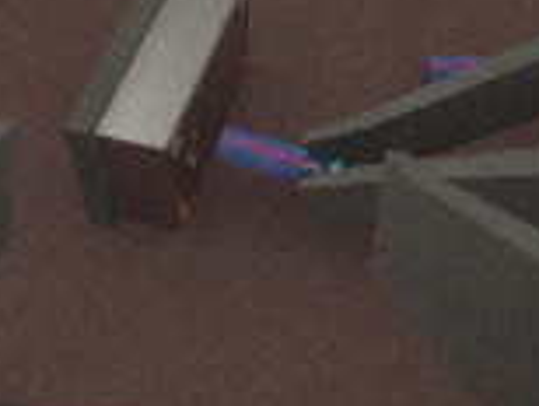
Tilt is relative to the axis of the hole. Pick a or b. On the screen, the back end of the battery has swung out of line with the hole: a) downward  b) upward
a
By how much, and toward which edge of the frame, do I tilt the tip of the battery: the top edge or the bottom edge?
4.8° toward the bottom edge
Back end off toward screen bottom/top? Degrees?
Toward screen bottom, 4.8°
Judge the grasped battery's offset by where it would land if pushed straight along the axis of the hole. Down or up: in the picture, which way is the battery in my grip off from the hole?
up
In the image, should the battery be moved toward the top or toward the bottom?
Bottom
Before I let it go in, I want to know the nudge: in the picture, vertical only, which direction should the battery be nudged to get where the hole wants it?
Down
